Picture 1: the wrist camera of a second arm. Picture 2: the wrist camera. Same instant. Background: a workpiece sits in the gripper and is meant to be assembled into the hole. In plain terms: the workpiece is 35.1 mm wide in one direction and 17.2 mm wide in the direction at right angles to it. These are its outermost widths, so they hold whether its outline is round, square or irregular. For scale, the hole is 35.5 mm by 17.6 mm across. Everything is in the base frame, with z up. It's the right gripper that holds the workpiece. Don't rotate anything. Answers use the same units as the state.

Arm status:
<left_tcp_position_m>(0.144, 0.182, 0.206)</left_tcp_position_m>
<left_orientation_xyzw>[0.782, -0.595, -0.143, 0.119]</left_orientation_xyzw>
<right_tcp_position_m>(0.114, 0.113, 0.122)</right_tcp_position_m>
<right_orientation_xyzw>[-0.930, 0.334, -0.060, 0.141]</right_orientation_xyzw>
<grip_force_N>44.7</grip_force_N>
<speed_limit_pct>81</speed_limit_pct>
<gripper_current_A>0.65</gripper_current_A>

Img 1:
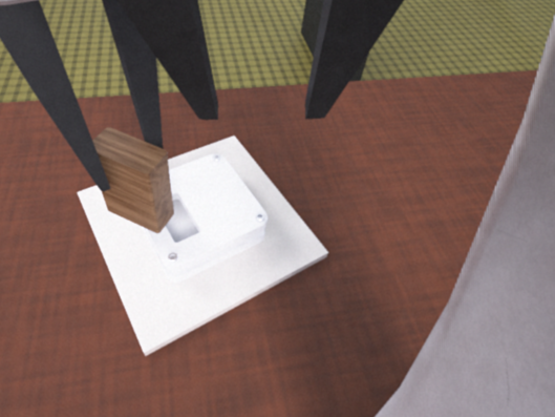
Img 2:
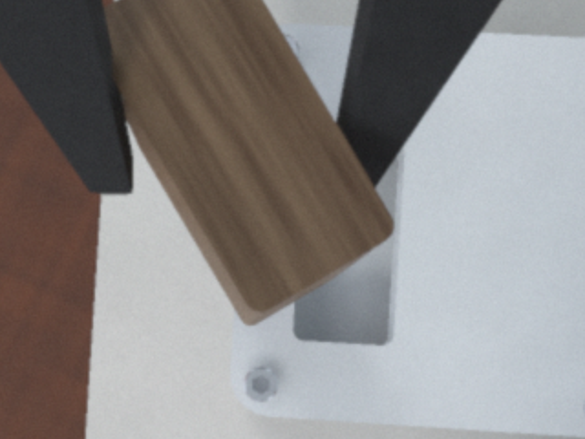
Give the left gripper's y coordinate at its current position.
0.182 m
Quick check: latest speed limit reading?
81%
